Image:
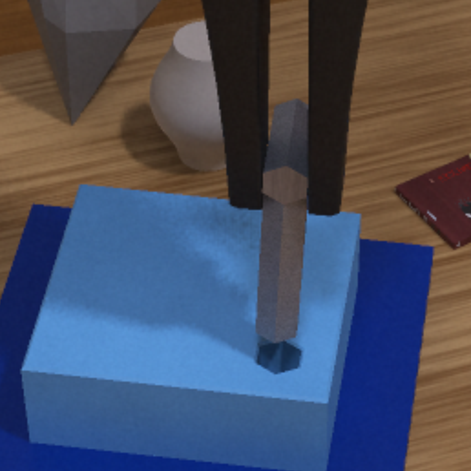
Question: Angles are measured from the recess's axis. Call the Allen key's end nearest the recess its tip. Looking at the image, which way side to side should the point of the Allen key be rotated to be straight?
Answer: Right
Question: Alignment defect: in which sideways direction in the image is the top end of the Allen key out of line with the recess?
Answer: Right
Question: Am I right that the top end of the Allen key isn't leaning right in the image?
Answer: No
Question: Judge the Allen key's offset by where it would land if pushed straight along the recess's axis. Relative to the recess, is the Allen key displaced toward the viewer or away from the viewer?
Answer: Away from the viewer
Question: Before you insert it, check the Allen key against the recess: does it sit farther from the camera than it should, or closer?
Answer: Farther
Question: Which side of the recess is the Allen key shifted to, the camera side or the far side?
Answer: The far side, 0.9 mm.
